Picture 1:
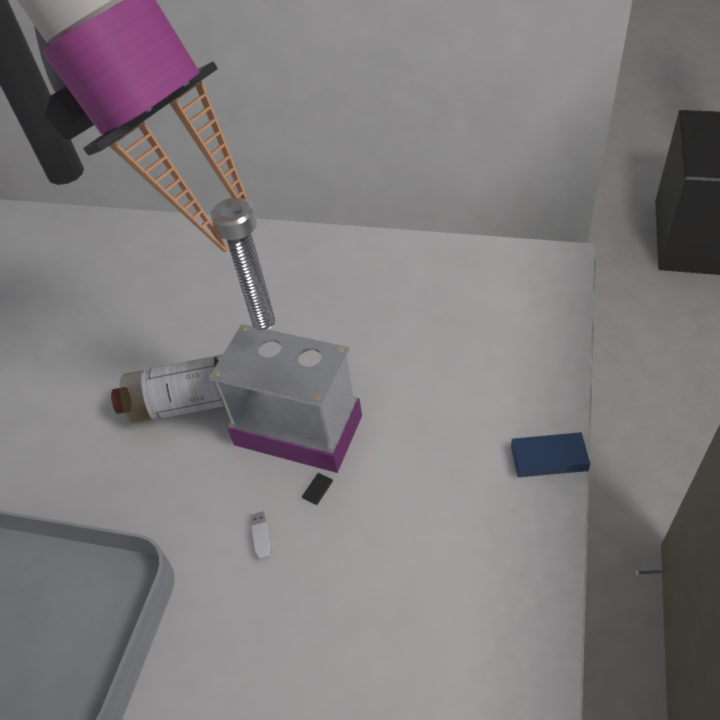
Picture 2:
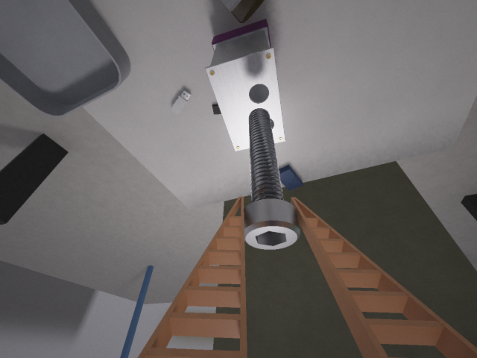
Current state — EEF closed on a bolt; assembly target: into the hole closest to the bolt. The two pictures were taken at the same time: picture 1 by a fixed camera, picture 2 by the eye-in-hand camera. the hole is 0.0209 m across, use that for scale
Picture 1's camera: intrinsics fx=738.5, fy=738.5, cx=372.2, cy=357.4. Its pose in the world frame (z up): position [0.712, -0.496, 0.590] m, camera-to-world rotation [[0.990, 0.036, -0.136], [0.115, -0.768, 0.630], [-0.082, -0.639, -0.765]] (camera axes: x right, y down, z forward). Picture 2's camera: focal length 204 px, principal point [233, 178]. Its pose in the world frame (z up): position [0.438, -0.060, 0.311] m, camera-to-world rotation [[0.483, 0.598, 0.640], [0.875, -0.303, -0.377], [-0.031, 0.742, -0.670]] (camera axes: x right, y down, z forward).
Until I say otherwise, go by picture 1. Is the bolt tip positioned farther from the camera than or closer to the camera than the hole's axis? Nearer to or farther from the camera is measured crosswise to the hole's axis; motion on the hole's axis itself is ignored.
closer
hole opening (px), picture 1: [269, 348]
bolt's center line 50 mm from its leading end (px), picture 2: [262, 152]
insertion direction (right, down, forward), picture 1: [0.08, 0.64, 0.76]

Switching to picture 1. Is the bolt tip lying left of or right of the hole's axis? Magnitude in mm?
right, 2 mm
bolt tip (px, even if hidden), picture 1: [264, 322]
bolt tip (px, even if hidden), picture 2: [259, 117]
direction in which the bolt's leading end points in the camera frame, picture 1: [0.09, 0.64, 0.76]
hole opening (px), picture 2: [259, 94]
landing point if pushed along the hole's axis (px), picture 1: [272, 351]
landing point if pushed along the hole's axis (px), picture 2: [257, 98]
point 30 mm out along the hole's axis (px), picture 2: [260, 109]

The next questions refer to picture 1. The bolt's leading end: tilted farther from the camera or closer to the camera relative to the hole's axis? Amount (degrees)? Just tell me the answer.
0 deg
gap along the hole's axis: 37 mm
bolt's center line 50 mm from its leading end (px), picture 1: [251, 279]
